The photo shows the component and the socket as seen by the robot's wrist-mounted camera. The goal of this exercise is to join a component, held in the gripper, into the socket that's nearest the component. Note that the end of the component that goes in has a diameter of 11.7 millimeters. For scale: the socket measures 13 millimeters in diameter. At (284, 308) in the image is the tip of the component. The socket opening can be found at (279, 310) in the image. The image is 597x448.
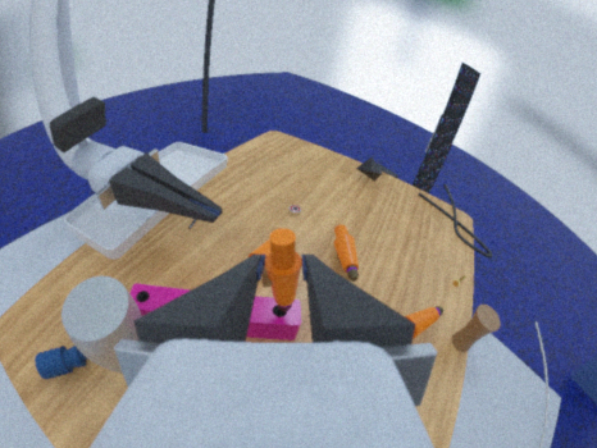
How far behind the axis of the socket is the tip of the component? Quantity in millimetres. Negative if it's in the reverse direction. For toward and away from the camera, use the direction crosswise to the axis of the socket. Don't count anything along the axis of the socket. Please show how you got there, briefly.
Bottom at (284, 308), socket at (279, 310)
Gap along the axis ≈ 8.0 mm
Pushed straight in, it lands at (283, 313)
Its miss has a component of 1.5 px toward the viewer
Scale that way ≈ 0.98 px/mm
Offset = 1.5 / 0.98 = 1.5 mm
So: -1.5
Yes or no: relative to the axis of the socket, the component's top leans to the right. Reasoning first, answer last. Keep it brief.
Bottom at (284, 308)
50 mm back along its center line: (283, 267)
If it were straight, that would be at (294, 269)
The difference has a component of 11.2 px to the left
At about 1.45 px/mm, that's 11.2 / 1.45 = 7.7 mm
Its top leans asin(7.7 / 50) = 9° that way, so its bottom points to the right
So: no
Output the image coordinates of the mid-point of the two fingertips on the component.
(283, 258)
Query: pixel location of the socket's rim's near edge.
(278, 317)
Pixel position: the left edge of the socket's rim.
(272, 309)
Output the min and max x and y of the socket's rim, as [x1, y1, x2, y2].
[272, 304, 287, 317]
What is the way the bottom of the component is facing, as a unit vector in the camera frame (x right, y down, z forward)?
[0.00, 0.71, 0.71]
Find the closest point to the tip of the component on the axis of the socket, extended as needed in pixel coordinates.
(280, 305)
